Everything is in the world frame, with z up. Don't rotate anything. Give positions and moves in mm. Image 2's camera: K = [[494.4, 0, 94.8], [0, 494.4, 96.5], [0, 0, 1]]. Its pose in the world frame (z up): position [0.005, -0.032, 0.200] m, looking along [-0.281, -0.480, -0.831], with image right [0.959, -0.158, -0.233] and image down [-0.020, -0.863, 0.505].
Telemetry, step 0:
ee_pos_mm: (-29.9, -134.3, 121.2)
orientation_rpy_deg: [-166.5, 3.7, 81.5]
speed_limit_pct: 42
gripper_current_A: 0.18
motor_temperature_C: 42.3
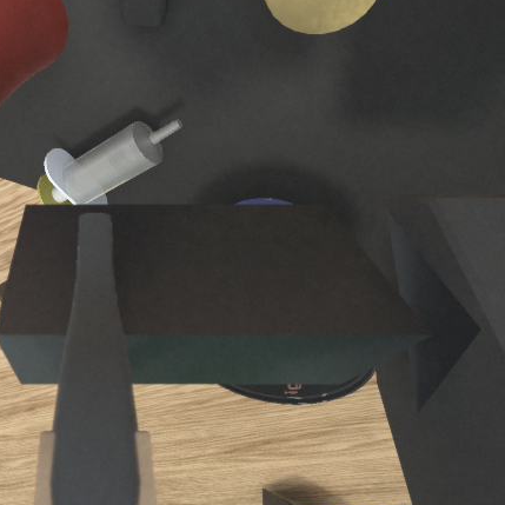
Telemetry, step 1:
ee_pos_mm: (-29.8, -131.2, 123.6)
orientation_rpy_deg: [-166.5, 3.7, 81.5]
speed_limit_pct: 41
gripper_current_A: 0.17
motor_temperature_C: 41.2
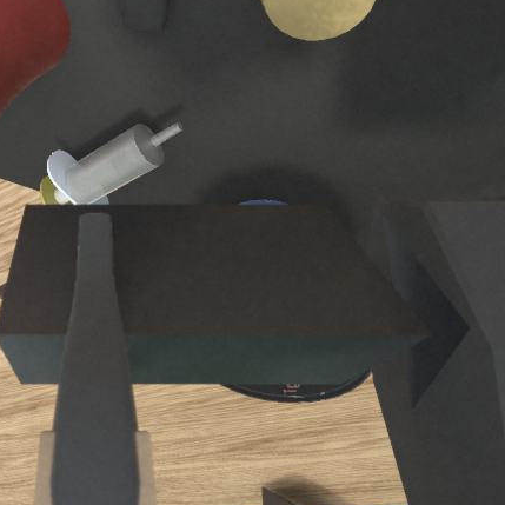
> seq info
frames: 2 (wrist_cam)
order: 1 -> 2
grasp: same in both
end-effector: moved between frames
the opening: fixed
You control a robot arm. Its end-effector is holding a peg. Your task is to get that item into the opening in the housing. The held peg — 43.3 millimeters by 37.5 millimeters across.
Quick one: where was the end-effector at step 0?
(-29.9, -134.3, 121.2)

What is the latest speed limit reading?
41%
